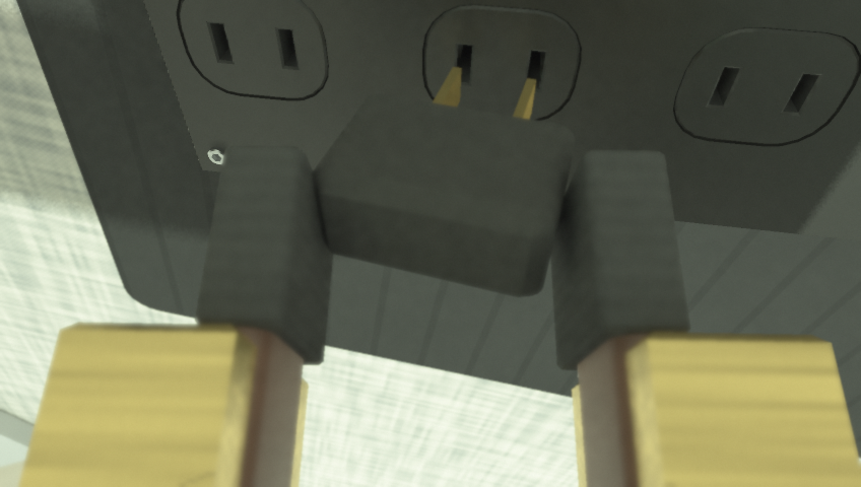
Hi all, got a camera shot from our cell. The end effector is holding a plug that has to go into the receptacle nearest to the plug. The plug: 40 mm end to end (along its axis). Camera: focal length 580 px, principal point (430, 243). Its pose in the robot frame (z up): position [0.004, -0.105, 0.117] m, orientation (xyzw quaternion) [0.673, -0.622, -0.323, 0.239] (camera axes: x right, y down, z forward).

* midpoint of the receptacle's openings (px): (499, 68)
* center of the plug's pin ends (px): (492, 88)
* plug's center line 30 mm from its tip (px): (443, 198)
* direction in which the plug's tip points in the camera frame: [0.30, -0.68, 0.67]
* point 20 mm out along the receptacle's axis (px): (492, 135)
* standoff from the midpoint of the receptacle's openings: 6.0 mm
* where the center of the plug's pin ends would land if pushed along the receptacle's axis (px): (495, 70)
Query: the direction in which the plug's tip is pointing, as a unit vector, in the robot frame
[-0.02, -0.16, -0.99]
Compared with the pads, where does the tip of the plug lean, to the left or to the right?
right
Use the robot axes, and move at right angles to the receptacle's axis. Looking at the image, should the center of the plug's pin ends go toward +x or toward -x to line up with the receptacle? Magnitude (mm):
+x, 0.6 mm
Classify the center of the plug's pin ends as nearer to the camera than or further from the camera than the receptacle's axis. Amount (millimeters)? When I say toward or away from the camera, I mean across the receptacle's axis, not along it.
further, 0.6 mm
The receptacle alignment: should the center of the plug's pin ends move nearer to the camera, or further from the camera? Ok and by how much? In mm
nearer, 0.6 mm
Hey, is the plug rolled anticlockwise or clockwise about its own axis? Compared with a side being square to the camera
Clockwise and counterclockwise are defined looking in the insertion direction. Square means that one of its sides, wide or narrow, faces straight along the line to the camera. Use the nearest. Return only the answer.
anticlockwise
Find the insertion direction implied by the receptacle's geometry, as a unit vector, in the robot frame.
[0.00, 0.00, -1.00]
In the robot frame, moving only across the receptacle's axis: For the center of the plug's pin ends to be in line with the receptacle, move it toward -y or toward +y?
-y
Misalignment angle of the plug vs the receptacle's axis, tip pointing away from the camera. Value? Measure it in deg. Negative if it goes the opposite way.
1
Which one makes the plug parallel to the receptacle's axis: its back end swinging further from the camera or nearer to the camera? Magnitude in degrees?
further, 1°
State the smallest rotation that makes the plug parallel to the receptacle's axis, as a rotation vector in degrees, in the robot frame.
[9, -1, 0]
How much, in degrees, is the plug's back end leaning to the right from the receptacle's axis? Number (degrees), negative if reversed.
-9
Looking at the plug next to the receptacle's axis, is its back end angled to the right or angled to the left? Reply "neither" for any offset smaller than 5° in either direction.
left
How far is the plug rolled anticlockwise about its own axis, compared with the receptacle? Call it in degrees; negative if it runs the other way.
1
